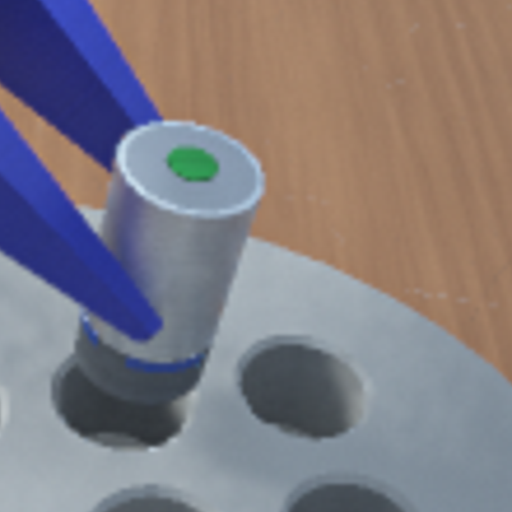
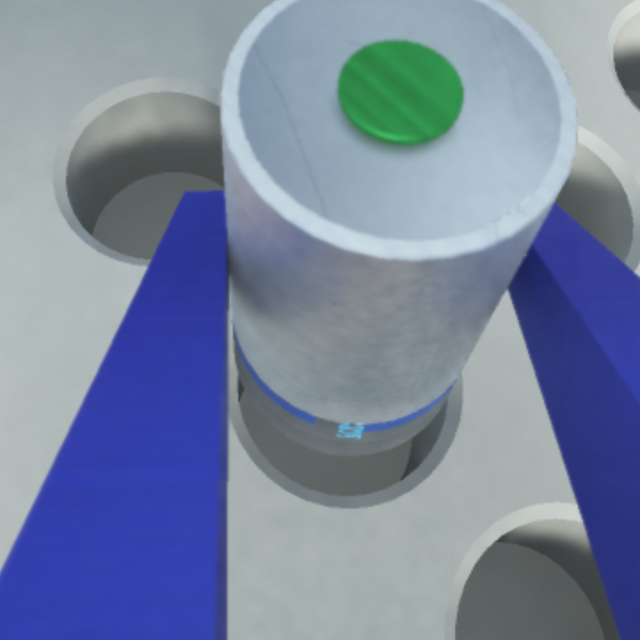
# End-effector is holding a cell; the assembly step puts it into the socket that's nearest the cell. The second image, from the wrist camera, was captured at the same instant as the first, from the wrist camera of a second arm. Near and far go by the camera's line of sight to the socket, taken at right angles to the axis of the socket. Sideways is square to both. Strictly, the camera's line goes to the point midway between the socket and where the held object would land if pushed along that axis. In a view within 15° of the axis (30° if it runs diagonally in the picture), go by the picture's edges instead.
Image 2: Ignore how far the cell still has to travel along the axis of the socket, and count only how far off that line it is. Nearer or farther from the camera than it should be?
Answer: farther
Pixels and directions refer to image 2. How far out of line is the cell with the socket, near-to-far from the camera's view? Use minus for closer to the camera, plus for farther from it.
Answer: +1.0 mm
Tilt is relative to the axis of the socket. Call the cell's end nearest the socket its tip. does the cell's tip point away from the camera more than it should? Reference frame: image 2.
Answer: no
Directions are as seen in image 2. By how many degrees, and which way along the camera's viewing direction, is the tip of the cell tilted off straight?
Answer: 3° toward the camera
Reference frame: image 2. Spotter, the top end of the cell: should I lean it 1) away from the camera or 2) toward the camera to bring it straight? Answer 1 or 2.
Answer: 2
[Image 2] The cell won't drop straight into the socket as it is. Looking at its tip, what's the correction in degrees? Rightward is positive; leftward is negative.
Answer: -3°
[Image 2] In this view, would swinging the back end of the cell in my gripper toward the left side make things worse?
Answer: Yes
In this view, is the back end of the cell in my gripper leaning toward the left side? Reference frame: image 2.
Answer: Yes
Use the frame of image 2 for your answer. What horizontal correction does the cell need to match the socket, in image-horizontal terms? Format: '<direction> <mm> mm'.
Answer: right 2.0 mm
